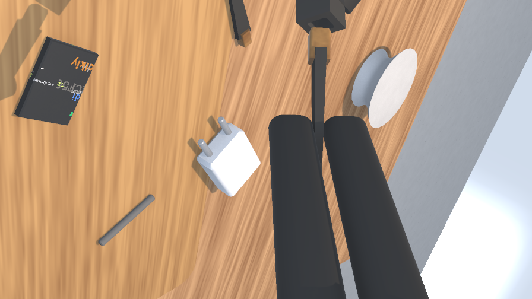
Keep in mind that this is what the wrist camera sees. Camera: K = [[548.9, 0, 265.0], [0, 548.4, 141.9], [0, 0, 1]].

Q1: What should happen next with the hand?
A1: Tilt the held part's tail end 3° right and 10° toward the camera, pivoting on its tip. Roll it 34° counterclockwise, as seen from its tail end. Shift the held part 0.0006 m right and 0.0015 m away from the camera. Then push it straight in.

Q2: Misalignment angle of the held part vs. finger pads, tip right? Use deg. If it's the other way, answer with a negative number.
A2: +1
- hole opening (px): (321,25)
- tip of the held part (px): (319,30)
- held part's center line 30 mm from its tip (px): (317,122)
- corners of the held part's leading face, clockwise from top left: (311,27), (329,28), (326,34), (309,33)
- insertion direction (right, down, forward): [0.01, -0.94, 0.34]
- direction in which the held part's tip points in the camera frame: [0.03, -0.98, 0.17]
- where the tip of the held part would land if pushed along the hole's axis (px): (319,22)
